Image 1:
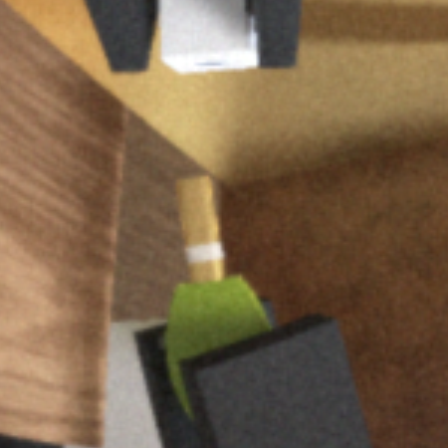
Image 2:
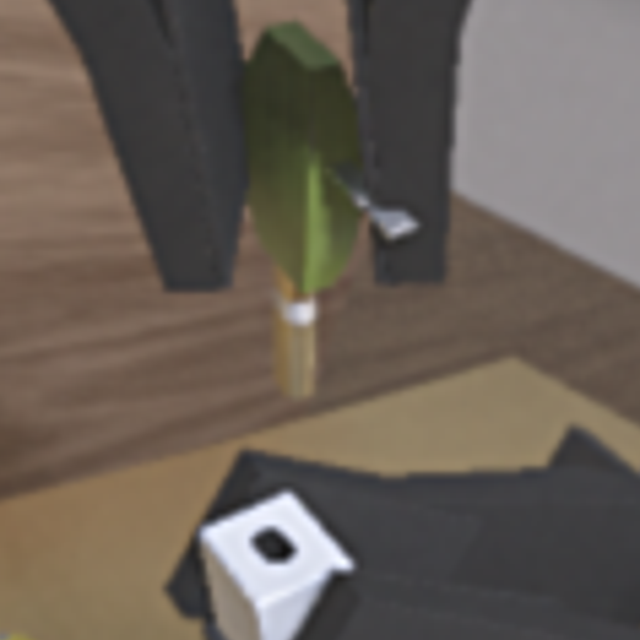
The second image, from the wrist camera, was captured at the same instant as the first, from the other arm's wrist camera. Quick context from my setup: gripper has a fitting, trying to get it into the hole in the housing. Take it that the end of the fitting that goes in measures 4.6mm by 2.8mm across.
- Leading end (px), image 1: [192, 178]
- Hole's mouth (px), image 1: [211, 63]
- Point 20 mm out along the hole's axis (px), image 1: [220, 204]
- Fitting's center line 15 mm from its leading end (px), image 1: [210, 289]
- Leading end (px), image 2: [292, 383]
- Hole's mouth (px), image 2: [273, 545]
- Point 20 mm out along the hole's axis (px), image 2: [251, 385]
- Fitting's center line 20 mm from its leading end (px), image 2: [296, 201]
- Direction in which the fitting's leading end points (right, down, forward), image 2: [-0.11, 0.87, 0.49]
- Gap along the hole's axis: 16.2 mm
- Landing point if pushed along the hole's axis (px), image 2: [306, 509]
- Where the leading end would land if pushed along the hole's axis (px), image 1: [185, 59]
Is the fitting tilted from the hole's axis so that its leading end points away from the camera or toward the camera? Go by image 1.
Away
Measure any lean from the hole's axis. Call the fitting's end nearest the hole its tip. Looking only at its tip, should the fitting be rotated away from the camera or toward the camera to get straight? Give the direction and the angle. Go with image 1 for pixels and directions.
Toward the camera, 4°
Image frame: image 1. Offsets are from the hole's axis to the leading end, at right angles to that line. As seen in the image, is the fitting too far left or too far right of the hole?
Too far left
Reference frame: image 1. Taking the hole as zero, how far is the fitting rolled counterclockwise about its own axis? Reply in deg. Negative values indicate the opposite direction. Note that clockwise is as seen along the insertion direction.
-2
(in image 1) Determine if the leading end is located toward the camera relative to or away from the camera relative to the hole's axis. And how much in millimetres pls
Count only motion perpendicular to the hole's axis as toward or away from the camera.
4.6 mm toward
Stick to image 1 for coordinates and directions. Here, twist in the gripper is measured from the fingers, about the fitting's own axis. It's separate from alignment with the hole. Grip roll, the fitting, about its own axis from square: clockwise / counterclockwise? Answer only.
Counterclockwise
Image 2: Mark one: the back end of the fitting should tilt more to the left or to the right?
left
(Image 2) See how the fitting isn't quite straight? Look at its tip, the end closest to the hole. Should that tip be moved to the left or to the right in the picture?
Right
